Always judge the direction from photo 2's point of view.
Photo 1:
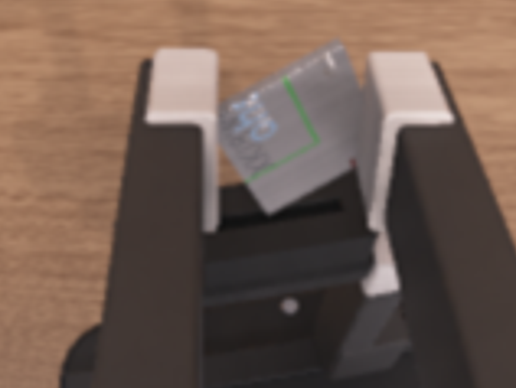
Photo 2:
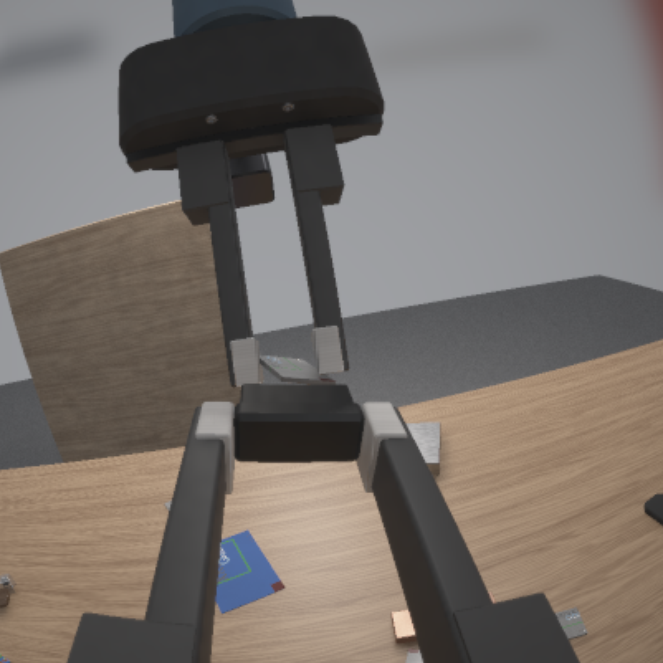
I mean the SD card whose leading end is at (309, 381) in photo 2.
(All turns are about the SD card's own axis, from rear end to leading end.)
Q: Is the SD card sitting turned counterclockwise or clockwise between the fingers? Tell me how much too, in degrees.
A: 22° clockwise
